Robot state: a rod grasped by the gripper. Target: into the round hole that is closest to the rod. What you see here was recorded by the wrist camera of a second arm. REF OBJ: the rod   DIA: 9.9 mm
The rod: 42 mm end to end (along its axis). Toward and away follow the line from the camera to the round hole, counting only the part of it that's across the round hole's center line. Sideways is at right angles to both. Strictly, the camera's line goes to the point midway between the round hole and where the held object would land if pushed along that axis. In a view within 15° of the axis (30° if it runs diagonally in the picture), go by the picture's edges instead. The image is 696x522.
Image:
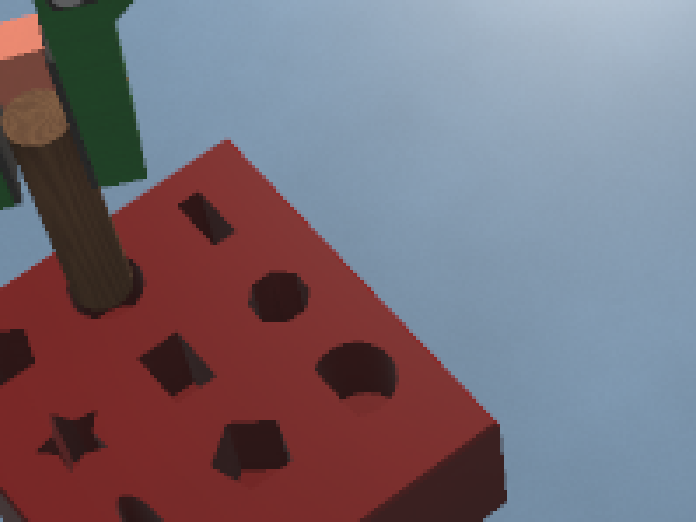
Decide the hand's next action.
It's lined up and straight, so slide it straight in.
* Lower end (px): [102, 283]
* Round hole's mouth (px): [105, 286]
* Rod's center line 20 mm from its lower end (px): [72, 208]
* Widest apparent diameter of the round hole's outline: 79 px
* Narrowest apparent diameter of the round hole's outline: 64 px
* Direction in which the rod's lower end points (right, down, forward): [0.06, 0.43, 0.90]
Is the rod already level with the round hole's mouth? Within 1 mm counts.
Yes
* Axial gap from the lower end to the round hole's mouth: 0.2 mm
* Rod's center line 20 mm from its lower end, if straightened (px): [73, 208]
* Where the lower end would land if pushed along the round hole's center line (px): [102, 284]
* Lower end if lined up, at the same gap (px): [105, 285]
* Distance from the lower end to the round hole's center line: 0.7 mm
